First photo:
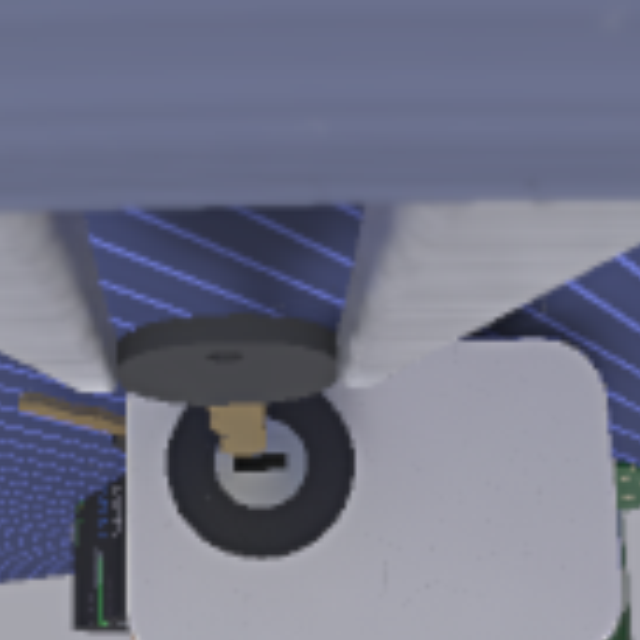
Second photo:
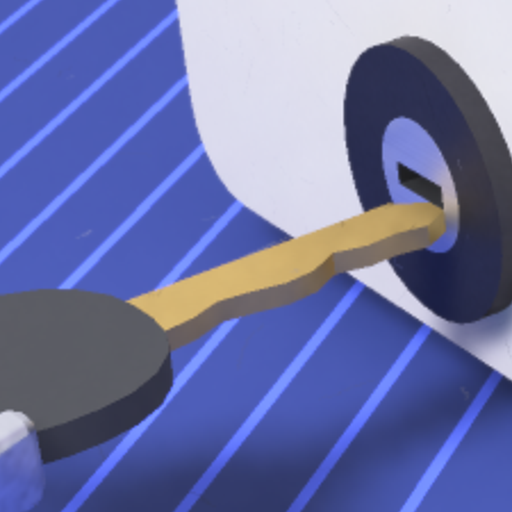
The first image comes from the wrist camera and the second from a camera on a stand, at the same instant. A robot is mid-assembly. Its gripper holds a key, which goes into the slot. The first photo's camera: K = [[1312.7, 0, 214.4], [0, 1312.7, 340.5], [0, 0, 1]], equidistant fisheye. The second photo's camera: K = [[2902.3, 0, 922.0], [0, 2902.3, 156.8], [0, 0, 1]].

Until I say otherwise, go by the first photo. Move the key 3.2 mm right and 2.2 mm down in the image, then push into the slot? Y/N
Yes. It's already straight, so go ahead.
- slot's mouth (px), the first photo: (260, 462)
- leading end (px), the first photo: (239, 448)
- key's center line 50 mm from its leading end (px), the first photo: (226, 351)
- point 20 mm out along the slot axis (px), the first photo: (263, 431)
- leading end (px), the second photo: (438, 217)
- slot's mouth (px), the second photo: (420, 185)
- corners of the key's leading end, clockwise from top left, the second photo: (430, 202), (444, 210), (446, 231), (432, 223)
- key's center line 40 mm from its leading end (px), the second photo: (66, 358)
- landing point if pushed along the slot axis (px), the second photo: (439, 216)
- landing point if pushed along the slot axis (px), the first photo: (239, 448)
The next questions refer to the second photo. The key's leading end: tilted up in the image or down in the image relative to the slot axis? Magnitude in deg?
up, 1 degree
